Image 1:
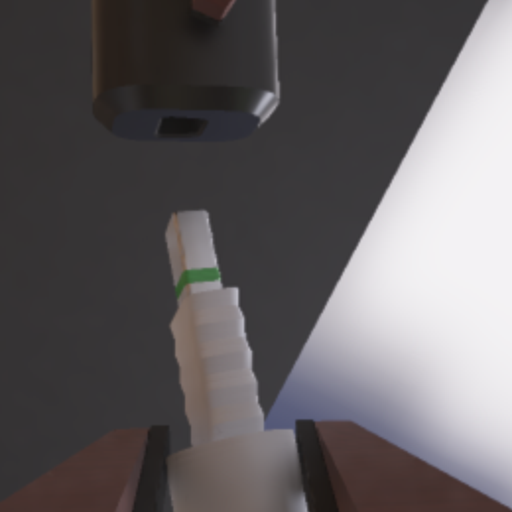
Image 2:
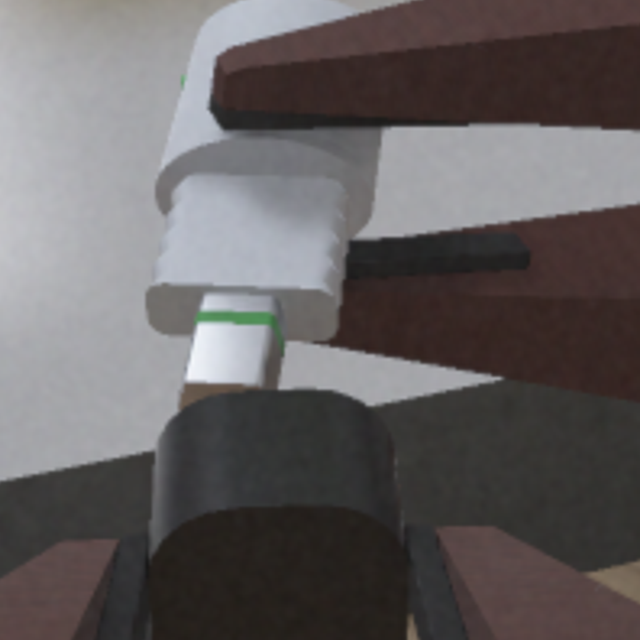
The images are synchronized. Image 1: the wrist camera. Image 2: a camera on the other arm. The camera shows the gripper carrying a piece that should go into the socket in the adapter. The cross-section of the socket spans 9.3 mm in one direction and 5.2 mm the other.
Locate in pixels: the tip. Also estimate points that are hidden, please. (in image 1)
(185, 220)
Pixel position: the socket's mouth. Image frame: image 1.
(181, 128)
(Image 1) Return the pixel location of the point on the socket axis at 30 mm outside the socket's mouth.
(187, 370)
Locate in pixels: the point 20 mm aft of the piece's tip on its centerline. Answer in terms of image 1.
(215, 375)
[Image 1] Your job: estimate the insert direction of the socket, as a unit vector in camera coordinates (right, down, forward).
[-0.04, -0.99, 0.16]
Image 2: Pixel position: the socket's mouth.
(266, 487)
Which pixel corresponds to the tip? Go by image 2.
(223, 400)
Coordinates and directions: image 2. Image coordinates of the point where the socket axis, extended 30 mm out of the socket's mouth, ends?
(260, 287)
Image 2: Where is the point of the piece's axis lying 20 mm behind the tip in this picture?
(252, 254)
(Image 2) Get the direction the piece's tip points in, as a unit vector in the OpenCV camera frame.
[-0.09, 0.65, -0.75]
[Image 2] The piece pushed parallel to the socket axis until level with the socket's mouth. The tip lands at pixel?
(223, 482)
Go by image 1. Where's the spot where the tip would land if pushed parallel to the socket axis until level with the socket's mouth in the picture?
(183, 135)
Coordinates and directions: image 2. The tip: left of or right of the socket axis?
left
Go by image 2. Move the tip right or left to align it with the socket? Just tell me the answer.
right
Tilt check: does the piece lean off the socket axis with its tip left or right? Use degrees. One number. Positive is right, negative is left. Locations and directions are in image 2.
-8
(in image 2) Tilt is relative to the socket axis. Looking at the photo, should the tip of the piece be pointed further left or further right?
It should be pointed further right.
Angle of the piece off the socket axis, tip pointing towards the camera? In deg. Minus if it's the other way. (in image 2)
-8
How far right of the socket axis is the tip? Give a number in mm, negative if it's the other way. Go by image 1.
0.3
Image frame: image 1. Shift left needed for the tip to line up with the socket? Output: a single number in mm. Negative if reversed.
0.3
